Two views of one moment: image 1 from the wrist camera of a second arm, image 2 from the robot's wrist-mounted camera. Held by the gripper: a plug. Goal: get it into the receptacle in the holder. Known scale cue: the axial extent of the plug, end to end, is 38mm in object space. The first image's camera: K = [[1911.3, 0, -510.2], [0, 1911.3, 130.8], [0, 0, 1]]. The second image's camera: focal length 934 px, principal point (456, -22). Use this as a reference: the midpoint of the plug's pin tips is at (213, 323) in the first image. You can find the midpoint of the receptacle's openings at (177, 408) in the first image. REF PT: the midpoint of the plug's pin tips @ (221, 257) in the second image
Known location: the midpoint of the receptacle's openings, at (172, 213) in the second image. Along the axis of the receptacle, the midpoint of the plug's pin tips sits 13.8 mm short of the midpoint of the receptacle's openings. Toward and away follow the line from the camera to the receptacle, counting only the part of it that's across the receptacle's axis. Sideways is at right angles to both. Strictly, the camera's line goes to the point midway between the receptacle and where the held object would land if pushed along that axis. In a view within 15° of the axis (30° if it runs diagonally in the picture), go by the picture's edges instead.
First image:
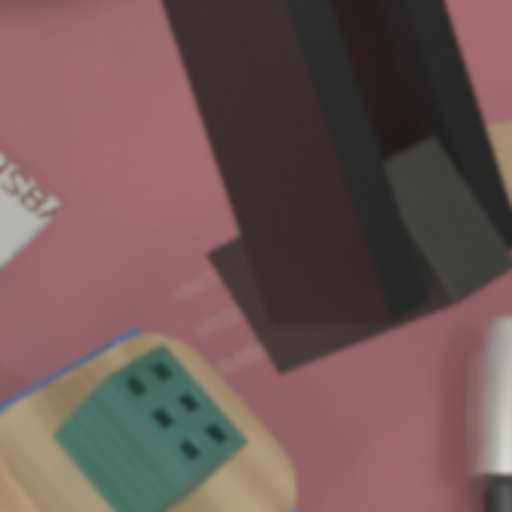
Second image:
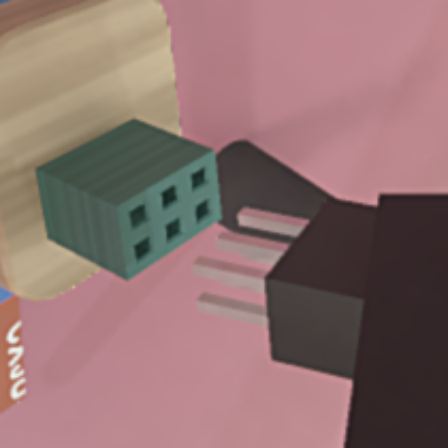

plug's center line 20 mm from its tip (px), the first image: (327, 271)
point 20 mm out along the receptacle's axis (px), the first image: (257, 329)
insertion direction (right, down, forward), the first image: [-0.20, 0.59, 0.78]
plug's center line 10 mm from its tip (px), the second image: (296, 273)
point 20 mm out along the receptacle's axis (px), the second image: (286, 264)
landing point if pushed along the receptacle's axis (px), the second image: (144, 221)
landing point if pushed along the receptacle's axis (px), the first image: (160, 377)
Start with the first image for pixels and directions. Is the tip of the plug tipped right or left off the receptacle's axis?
left
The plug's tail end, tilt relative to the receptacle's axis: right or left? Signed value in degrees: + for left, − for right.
-14.6
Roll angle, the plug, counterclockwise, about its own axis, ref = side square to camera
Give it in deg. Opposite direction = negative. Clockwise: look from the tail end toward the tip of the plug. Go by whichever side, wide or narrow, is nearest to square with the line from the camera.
4.2
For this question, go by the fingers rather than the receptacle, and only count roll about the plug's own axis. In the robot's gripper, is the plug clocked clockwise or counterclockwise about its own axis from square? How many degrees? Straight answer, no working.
0.0 deg
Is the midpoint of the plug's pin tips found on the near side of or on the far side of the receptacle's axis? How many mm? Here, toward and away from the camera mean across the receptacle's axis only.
2.1 mm to the far side
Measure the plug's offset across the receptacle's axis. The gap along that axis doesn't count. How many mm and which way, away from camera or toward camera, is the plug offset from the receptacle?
2.1 mm away from the camera.
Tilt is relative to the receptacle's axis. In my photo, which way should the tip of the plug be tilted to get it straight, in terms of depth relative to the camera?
Toward the camera
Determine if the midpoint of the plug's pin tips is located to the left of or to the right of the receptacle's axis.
left
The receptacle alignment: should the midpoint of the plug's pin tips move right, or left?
right
